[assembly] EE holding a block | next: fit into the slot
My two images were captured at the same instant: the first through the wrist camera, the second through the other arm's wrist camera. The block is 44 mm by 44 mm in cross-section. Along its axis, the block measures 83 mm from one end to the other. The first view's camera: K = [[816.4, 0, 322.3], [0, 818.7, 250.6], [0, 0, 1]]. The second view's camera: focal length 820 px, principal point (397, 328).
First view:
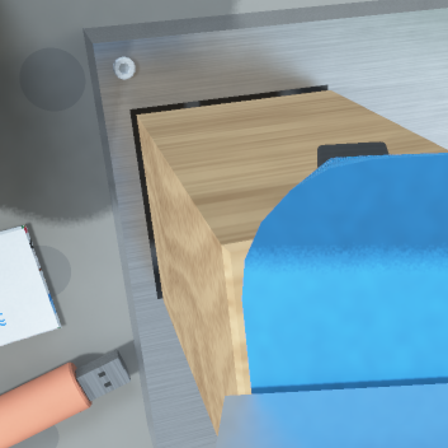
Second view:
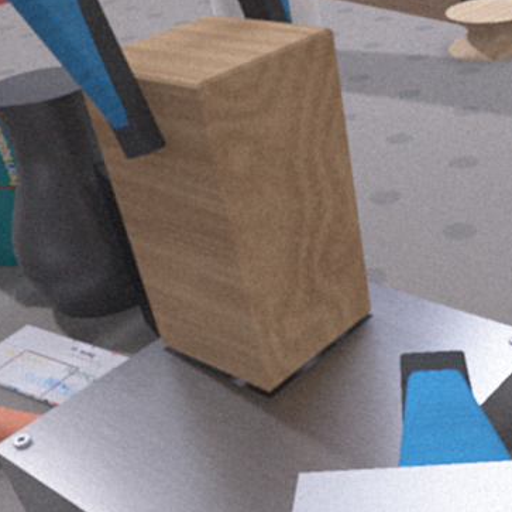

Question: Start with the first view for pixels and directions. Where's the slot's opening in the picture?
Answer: (241, 193)
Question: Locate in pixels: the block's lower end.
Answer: (245, 195)
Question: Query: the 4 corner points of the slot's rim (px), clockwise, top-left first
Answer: (129, 109), (327, 84), (337, 264), (157, 299)
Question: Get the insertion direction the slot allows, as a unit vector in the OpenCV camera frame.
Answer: [-0.33, -0.35, 0.88]
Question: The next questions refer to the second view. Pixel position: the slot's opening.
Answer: (268, 332)
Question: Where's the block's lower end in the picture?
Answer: (268, 329)
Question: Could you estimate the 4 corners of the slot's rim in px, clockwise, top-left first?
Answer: (161, 349), (267, 278), (374, 315), (270, 399)
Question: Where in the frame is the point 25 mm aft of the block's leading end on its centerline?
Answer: (251, 255)
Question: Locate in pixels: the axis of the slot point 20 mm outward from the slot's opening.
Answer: (255, 275)
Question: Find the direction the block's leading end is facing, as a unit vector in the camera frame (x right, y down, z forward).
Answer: [0.10, 0.82, 0.57]
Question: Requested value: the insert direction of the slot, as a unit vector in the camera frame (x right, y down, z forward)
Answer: [0.10, 0.82, 0.57]
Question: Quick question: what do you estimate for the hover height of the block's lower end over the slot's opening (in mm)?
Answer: 1.5 mm
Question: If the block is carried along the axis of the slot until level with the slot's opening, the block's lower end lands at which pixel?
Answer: (269, 333)
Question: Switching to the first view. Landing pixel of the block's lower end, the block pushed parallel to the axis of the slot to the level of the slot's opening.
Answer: (243, 193)
